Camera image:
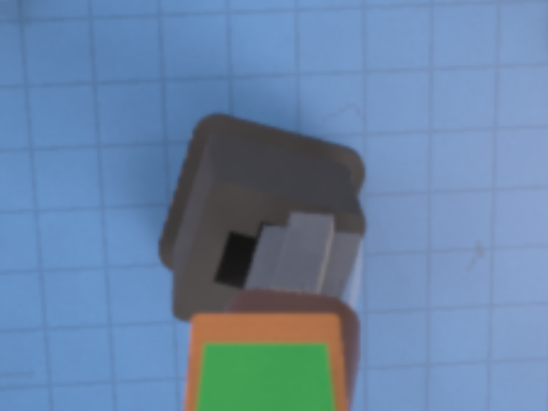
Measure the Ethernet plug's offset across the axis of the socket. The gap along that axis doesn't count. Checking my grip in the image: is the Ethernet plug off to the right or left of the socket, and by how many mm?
Right, 6 mm
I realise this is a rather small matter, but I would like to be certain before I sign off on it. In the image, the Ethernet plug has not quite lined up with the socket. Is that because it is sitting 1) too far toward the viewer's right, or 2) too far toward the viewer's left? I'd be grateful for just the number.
1
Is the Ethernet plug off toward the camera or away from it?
toward
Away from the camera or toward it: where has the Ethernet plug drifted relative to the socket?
Toward it
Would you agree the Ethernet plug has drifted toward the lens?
Yes
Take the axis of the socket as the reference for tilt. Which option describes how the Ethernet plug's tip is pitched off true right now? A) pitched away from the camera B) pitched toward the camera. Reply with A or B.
B
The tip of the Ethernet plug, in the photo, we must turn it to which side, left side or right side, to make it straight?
left
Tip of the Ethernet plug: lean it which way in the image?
Left
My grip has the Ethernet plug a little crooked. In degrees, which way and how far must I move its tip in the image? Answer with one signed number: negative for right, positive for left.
15°
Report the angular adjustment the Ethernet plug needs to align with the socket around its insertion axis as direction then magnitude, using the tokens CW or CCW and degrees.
CW 17
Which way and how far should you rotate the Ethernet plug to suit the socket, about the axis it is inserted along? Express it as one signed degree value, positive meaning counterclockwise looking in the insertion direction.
-17°
